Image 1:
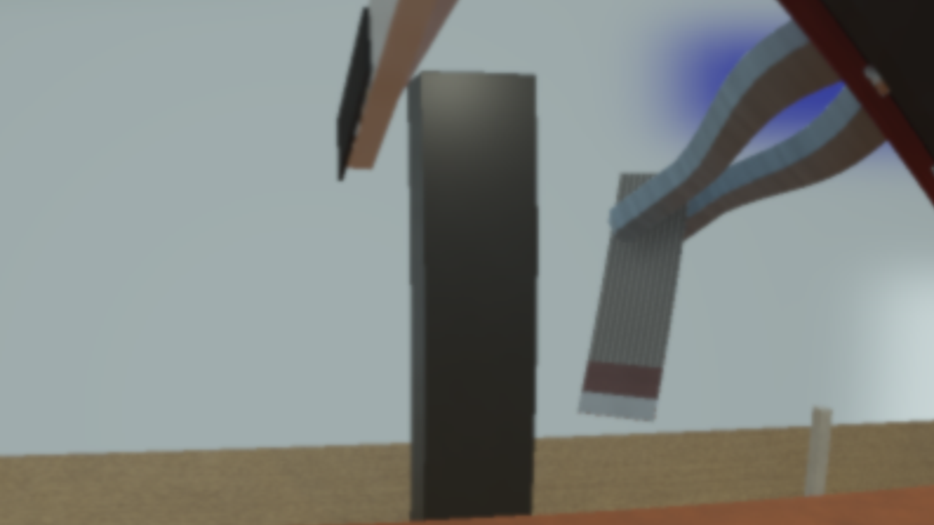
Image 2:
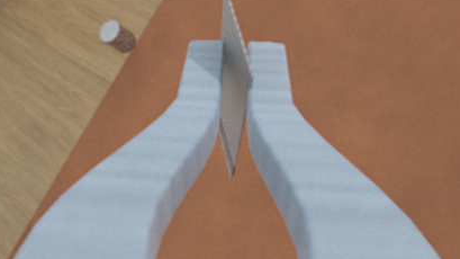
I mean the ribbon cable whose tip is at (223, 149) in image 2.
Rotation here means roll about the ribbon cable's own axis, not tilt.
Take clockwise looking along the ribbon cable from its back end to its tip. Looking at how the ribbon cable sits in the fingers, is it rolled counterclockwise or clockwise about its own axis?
Counterclockwise
